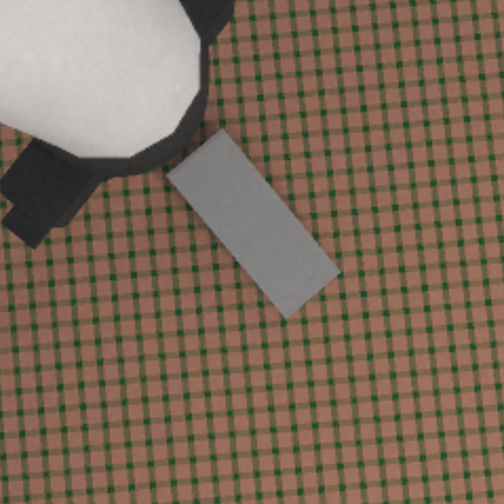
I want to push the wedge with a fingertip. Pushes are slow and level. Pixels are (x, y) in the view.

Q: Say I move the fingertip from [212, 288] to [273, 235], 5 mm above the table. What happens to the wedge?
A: It slides, and turns counterclockwise by about 40° (seen from above).
